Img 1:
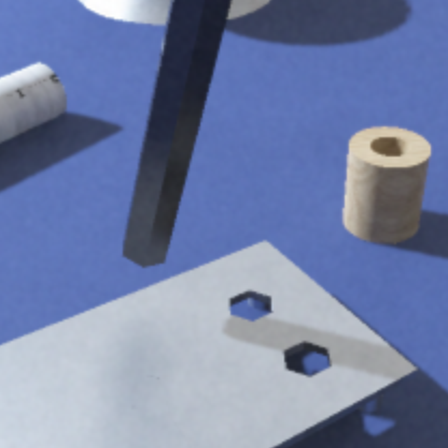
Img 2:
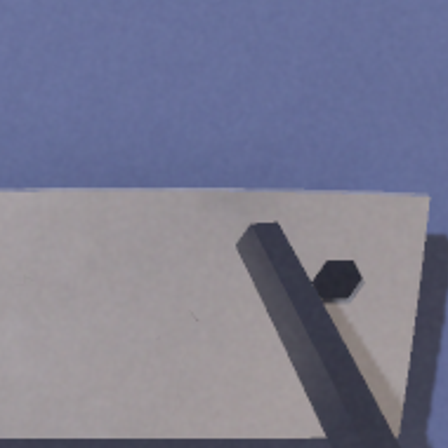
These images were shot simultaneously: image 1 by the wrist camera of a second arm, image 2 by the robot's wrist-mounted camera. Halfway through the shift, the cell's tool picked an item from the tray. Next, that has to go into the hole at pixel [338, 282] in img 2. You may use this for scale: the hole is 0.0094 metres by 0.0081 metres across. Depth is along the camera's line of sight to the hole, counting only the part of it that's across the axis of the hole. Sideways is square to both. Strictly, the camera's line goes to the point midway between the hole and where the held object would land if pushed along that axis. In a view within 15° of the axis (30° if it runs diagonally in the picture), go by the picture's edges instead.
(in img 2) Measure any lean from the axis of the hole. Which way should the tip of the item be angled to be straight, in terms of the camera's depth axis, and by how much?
Away from the camera, 16°
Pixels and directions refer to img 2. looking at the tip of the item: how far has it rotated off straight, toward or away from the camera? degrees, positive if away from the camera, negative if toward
-16°
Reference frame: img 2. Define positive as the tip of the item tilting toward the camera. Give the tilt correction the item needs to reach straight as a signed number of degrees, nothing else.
-16
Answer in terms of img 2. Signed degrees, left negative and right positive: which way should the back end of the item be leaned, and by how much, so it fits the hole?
-5°
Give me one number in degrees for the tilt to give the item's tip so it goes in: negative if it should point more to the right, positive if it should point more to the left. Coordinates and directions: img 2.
-5°
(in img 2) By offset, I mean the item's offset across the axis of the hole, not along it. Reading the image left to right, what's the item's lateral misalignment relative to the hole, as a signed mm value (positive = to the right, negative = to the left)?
-9.2 mm
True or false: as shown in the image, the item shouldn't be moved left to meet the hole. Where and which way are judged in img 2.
True
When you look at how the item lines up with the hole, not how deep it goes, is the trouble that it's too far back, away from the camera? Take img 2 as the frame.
No
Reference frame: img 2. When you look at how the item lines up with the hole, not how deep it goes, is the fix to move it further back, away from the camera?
Yes
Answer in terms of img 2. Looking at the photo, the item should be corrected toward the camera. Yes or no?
No
